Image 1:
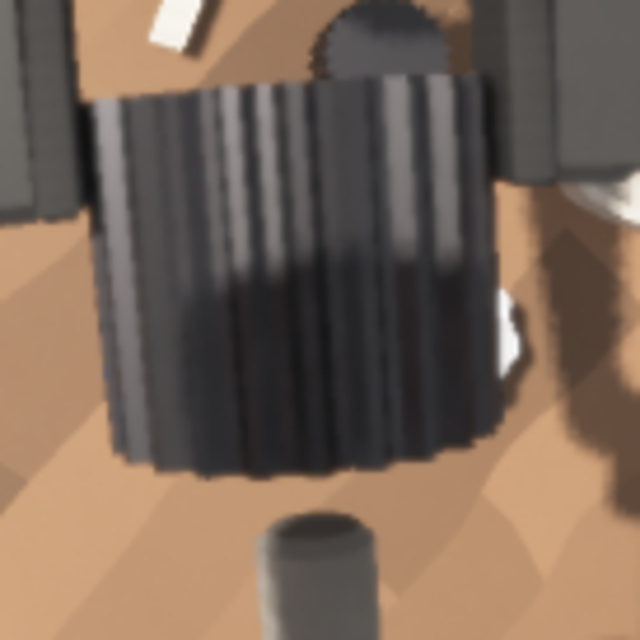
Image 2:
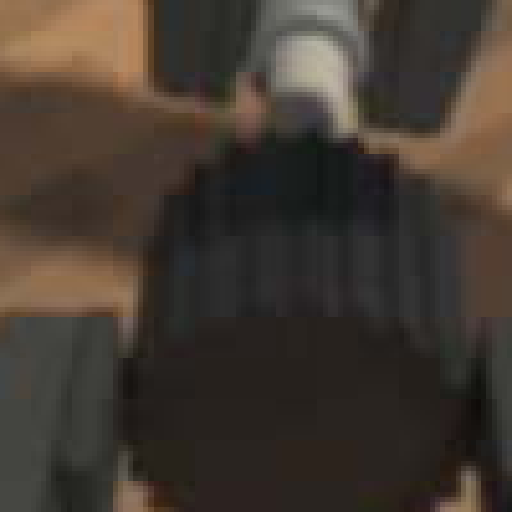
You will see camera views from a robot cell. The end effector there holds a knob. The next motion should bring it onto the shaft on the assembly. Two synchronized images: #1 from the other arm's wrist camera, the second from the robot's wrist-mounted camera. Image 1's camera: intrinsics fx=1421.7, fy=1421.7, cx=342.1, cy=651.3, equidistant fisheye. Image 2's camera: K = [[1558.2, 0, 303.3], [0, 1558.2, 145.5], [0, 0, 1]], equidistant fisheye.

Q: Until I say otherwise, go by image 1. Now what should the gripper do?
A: It's lined up and straight, so guide it straight on.
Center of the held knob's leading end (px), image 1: [306, 426]
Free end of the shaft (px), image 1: [313, 525]
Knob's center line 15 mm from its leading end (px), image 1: [289, 172]
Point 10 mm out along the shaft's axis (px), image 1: [302, 362]
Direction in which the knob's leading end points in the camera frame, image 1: [0.06, 0.92, 0.38]
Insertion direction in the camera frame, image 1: [0.06, 0.92, 0.38]
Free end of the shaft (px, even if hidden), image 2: [303, 213]
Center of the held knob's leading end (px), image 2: [302, 260]
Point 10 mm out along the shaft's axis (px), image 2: [301, 291]
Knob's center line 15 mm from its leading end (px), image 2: [299, 393]
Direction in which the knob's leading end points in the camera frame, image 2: [0.01, -0.52, 0.85]
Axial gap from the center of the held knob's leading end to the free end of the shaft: 6.1 mm
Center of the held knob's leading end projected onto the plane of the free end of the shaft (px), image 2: [303, 213]
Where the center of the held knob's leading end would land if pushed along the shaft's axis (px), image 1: [313, 525]

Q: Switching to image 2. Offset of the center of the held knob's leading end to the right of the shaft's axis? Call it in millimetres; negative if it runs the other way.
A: 0.0
